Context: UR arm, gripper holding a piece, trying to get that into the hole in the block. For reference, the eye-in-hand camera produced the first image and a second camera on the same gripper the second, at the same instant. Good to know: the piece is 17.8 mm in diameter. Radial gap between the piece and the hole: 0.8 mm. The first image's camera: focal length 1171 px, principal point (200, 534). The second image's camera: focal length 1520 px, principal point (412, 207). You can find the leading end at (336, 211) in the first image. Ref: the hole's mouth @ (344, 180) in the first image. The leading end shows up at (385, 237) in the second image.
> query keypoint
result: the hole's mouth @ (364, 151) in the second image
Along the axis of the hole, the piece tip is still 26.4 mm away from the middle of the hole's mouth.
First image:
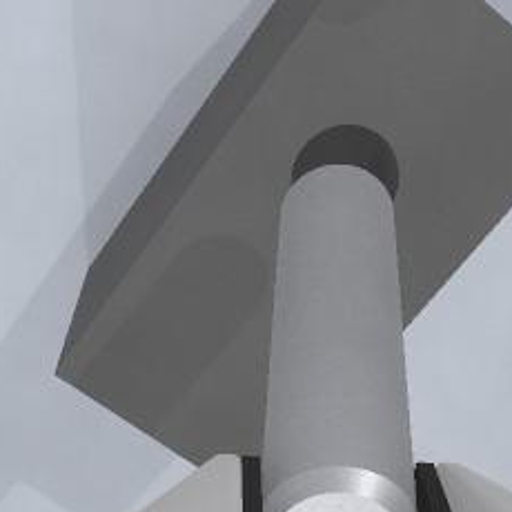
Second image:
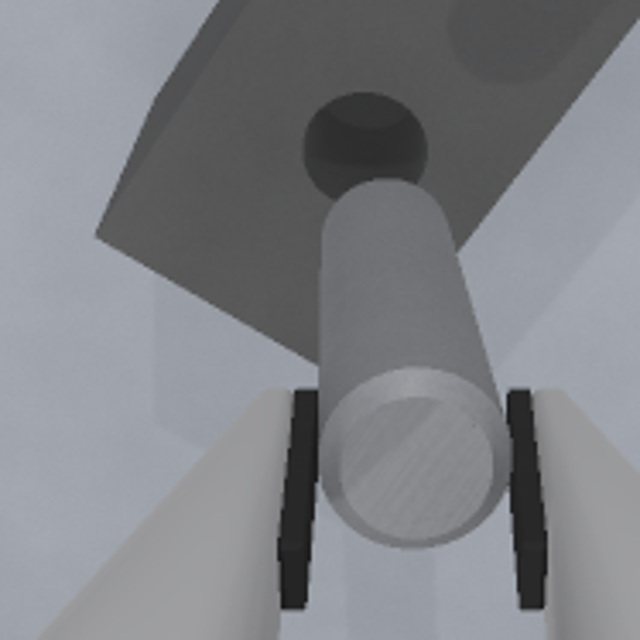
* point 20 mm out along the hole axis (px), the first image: (354, 213)
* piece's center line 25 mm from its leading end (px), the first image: (336, 293)
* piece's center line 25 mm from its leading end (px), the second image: (392, 292)
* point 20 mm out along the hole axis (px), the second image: (360, 205)
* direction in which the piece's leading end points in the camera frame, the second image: [-0.05, -0.25, 0.97]
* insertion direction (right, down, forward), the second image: [0.00, -0.42, 0.91]
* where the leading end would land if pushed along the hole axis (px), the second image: (388, 163)
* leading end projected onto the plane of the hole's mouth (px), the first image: (325, 167)
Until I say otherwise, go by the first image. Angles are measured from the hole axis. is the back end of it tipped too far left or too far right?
left
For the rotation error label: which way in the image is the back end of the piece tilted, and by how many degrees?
Left, 6°
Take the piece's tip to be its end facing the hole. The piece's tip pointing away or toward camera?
toward
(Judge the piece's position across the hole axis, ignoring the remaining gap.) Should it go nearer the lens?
No
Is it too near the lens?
Yes
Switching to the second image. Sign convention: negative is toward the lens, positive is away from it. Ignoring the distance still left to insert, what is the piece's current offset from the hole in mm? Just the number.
1.8
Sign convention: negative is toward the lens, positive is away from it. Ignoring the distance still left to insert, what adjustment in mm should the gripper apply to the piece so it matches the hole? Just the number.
-1.8
